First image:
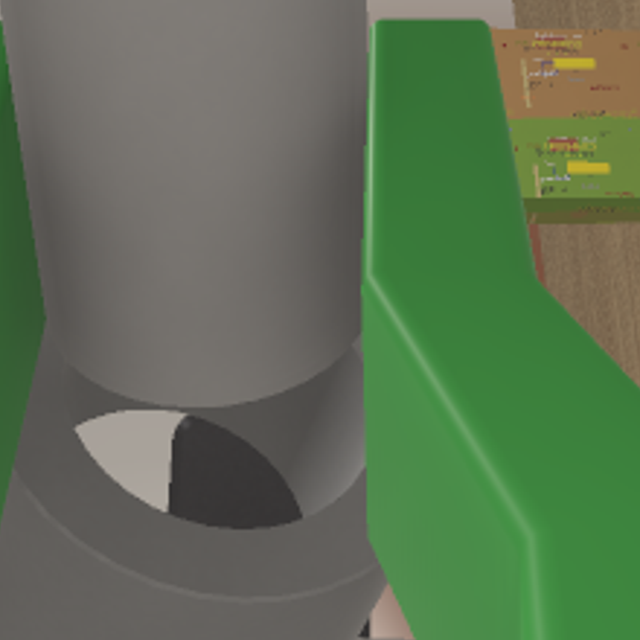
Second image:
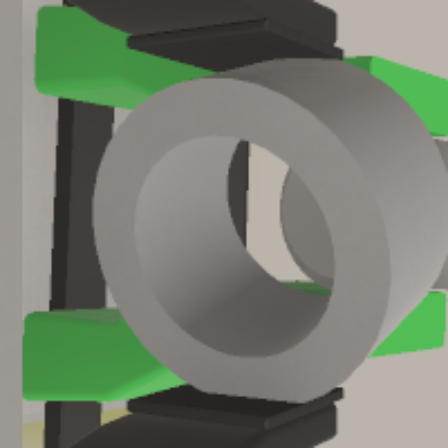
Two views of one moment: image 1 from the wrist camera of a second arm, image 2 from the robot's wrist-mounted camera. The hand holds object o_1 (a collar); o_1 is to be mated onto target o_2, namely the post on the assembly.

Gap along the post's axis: 10 mm
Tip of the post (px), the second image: x=340, y=206
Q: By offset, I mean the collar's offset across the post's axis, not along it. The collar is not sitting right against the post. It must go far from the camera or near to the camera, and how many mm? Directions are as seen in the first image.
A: Near to the camera, by 2 mm.
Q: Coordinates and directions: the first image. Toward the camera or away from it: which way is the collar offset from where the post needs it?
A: Away
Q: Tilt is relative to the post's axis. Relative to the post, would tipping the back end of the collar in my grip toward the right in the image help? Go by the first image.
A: Yes
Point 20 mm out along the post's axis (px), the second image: x=247, y=197
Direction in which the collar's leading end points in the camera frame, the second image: [0.48, -0.27, 0.84]
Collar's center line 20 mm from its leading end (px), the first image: x=165, y=530
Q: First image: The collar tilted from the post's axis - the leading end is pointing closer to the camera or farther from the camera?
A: Closer
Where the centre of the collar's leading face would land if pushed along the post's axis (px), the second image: x=354, y=206
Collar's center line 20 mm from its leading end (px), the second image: x=229, y=249
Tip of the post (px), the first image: x=212, y=313
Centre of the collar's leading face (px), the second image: x=311, y=202
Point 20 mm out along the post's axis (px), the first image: x=228, y=502
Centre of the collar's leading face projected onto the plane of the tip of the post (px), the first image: x=214, y=292
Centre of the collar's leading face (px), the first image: x=222, y=390
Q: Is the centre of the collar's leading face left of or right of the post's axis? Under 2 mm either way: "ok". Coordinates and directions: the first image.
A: ok
